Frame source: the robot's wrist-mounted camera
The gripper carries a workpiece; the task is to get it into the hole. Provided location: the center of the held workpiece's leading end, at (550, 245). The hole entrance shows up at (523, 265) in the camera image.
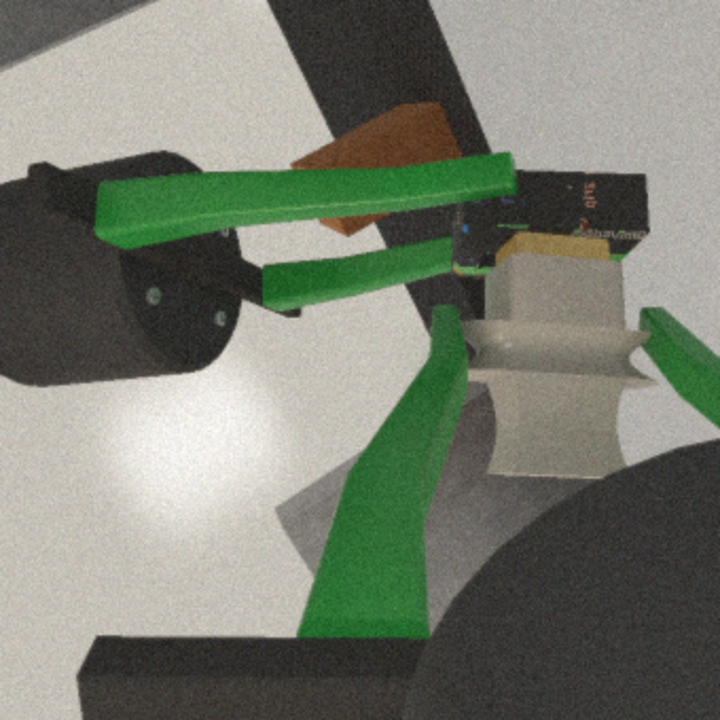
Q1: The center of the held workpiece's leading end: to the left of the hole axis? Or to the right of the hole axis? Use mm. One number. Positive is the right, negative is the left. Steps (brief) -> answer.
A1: Tip at (550, 245), hole at (523, 265)
Gap along the axis ≈ 2.8 mm
Pushed straight in, it lands at (550, 233)
Its miss has a component of 27.1 px to the right
Scale that way ≈ 4.07 px/mm
Offset = 27.1 / 4.07 = 6.7 mm
=> +6.7
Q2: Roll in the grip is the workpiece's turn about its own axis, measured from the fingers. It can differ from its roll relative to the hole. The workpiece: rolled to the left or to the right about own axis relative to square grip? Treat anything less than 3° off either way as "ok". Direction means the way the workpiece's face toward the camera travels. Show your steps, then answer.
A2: Across its tip, its midline runs from (508, 241) to (591, 248)
Square in the fingers, that would run from (506, 243) to (594, 246)
So it's rolled about 10° to the right
=> right
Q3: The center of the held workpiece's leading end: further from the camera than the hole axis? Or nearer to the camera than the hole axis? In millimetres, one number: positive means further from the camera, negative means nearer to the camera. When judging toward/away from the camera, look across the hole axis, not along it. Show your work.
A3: Tip at (550, 245), hole at (523, 265)
Gap along the axis ≈ 2.8 mm
Pushed straight in, it lands at (550, 233)
Its miss has a component of 31.4 px nearer to the camera
Scale that way ≈ 1.19 px/mm
Offset = 31.4 / 1.19 = 26.4 mm
=> -26.4
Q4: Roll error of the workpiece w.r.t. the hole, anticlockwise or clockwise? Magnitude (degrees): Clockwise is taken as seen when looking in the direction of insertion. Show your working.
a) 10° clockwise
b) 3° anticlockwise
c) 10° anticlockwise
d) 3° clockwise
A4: Across its tip, its midline runs from (508, 241) to (591, 248)
Matched to the hole, that would run from (506, 243) to (594, 246)
So it's rolled about 10° clockwise
=> a
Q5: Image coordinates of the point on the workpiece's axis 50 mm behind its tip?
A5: (555, 468)
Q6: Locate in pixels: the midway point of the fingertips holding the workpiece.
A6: (548, 324)
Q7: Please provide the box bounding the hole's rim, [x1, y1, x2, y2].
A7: [477, 254, 574, 275]
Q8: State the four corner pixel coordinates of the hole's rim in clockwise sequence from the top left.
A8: (483, 254), (574, 257), (560, 275), (477, 272)
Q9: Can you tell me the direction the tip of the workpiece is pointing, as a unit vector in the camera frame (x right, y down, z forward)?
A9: [0.04, -0.96, 0.29]
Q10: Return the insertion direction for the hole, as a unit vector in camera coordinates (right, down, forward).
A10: [0.04, -0.96, 0.29]
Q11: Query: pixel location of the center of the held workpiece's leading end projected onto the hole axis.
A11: (523, 275)
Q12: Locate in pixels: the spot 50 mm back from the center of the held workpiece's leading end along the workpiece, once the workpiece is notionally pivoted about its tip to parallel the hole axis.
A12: (555, 468)
